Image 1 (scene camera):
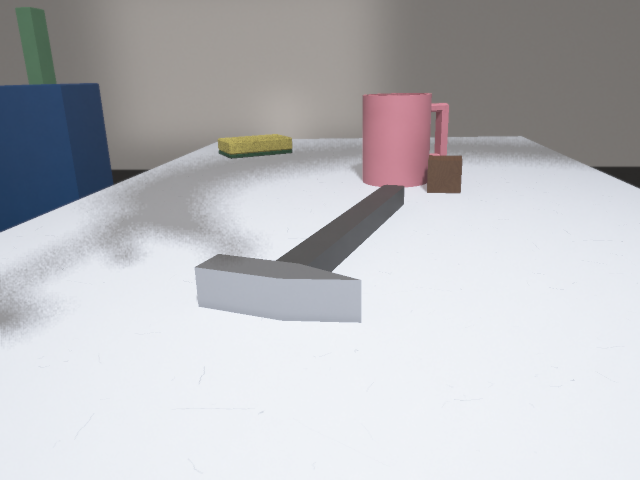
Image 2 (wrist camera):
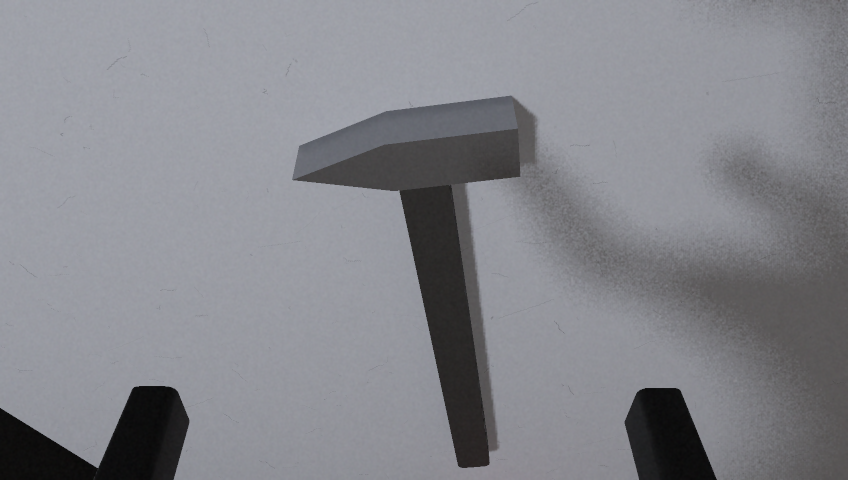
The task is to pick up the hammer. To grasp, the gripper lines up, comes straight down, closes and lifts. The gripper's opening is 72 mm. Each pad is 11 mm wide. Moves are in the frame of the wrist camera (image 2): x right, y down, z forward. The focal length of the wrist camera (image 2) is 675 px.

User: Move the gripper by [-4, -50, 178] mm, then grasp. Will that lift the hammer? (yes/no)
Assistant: yes

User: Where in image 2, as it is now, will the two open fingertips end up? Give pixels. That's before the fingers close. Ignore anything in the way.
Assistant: [322, 184] and [492, 186]

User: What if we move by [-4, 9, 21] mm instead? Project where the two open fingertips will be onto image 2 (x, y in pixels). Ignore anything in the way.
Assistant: [200, 428] and [574, 429]

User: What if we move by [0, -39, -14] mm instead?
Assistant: [148, 154] and [660, 159]

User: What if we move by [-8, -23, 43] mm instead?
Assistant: [215, 255] and [534, 258]

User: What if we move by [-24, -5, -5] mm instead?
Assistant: [12, 385] and [483, 386]

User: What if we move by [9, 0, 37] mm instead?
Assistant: [288, 363] and [620, 365]

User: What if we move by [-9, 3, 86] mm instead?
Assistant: [258, 344] and [508, 345]
